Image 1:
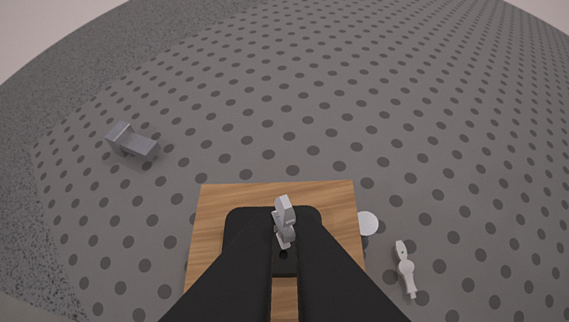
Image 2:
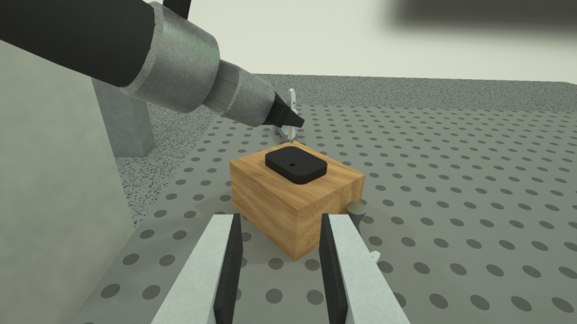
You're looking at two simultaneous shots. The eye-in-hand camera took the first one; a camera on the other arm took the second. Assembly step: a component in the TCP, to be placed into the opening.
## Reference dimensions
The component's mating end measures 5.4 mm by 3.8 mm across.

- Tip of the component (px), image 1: (283, 242)
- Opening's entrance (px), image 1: (283, 254)
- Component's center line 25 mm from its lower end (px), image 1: (284, 227)
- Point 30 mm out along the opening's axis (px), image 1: (279, 234)
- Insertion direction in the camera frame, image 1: [0.06, 0.63, 0.78]
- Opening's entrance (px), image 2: (292, 164)
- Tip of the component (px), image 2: (291, 141)
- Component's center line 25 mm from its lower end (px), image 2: (291, 118)
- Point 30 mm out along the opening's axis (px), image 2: (293, 137)
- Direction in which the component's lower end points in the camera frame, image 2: [0.03, 0.80, 0.60]
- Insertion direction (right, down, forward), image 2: [-0.02, 0.88, 0.47]
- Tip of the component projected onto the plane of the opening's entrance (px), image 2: (290, 166)
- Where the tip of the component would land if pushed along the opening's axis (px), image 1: (286, 259)

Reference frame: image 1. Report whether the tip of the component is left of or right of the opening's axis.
Right

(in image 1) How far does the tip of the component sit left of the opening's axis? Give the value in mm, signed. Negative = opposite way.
-1.0

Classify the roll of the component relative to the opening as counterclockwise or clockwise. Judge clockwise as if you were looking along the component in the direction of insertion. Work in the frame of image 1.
Counterclockwise

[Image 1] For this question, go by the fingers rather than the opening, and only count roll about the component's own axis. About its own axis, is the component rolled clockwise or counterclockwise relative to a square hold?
Counterclockwise

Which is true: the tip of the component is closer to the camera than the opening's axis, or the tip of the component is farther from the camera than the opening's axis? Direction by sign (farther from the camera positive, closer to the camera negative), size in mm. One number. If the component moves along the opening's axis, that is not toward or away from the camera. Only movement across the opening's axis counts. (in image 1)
-3.6

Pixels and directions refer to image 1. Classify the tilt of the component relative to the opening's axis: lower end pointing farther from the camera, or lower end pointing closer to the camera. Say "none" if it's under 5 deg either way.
Farther

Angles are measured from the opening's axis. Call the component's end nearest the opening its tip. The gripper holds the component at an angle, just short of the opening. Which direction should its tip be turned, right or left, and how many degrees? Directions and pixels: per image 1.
Right, 3 degrees

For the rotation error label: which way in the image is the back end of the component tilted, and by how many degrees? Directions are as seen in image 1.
Right, 3°

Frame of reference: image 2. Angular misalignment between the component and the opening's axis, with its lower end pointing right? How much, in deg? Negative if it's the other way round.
2
